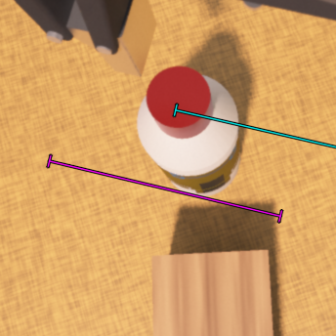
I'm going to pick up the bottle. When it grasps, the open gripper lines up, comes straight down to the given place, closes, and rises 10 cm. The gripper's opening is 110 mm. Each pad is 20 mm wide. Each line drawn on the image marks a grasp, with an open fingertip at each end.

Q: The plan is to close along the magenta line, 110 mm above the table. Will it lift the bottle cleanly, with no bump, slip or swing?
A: No
